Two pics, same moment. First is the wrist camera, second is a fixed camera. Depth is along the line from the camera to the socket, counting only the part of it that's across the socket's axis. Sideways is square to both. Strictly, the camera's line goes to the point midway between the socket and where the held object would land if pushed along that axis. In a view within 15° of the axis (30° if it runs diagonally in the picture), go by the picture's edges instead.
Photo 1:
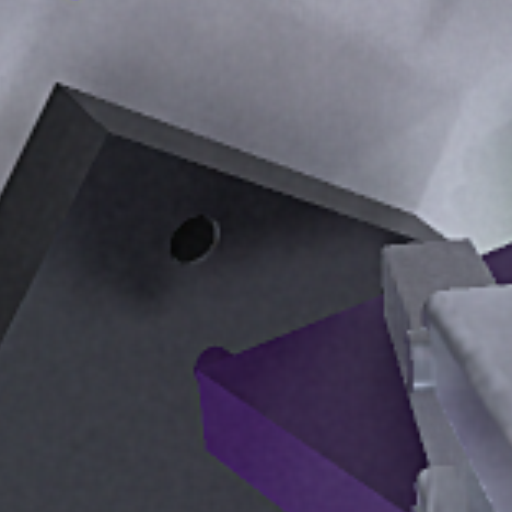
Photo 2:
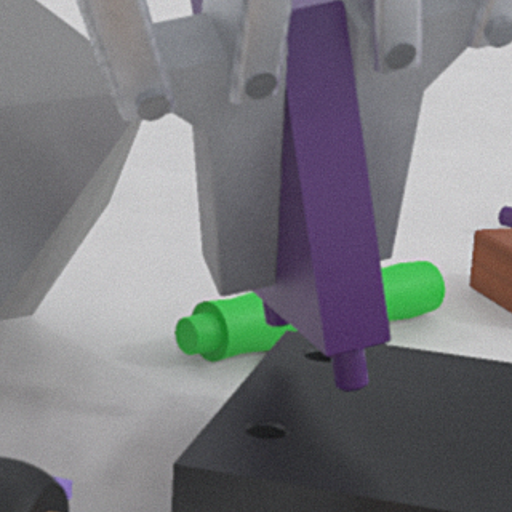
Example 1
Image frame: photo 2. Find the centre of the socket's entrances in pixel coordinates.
(296, 390)

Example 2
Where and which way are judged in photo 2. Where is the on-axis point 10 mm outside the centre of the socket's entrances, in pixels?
(300, 331)

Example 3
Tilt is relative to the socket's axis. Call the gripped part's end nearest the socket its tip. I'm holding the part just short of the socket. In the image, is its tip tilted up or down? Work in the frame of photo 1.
Down

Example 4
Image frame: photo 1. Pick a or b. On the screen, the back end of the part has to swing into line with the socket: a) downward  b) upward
a

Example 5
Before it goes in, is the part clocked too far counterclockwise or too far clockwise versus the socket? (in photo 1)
counterclockwise

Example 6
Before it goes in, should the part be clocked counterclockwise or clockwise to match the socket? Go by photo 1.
clockwise

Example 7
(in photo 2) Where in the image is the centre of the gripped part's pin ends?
(314, 353)

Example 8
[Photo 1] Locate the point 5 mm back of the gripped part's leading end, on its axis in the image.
(359, 327)

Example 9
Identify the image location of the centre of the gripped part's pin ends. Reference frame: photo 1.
(333, 314)

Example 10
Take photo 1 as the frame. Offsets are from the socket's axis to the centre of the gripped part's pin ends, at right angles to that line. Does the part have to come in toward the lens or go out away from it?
in

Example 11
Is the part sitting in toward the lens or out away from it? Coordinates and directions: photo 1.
out

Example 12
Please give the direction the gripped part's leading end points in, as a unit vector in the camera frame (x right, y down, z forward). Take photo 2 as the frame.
[0.17, 0.95, 0.26]

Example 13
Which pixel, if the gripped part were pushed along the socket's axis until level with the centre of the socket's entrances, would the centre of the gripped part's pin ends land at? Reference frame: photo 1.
(307, 289)

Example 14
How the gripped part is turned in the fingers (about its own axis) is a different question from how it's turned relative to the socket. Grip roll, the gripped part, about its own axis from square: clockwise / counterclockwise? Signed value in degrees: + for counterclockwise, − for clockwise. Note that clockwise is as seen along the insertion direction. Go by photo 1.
0.0

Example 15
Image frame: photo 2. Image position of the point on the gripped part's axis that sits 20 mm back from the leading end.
(295, 233)

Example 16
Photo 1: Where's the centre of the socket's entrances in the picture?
(303, 273)

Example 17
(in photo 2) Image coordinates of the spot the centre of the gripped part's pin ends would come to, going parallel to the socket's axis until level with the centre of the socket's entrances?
(311, 388)

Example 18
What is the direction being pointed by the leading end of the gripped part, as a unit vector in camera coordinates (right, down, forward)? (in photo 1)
[-0.55, -0.24, 0.80]
